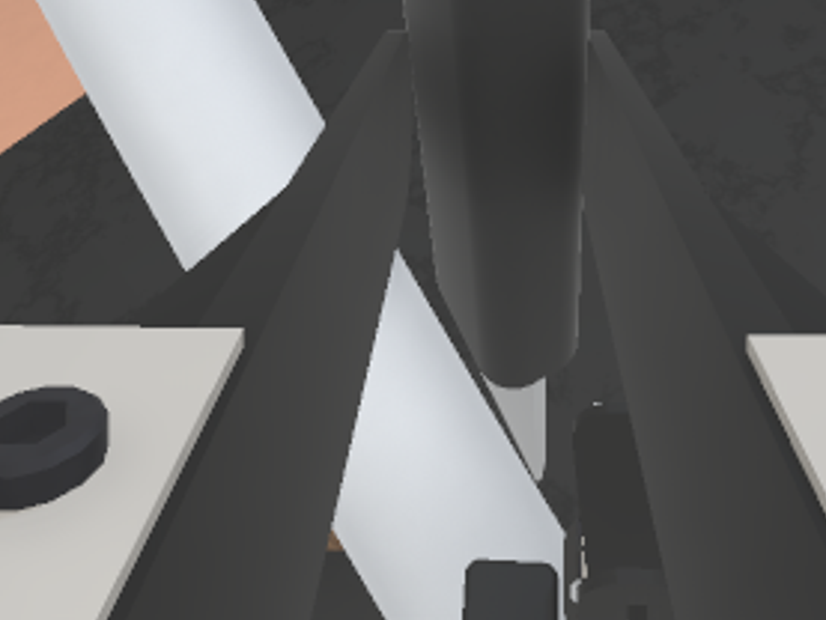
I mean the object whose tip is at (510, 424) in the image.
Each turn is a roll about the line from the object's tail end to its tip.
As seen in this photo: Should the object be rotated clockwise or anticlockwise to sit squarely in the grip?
clockwise
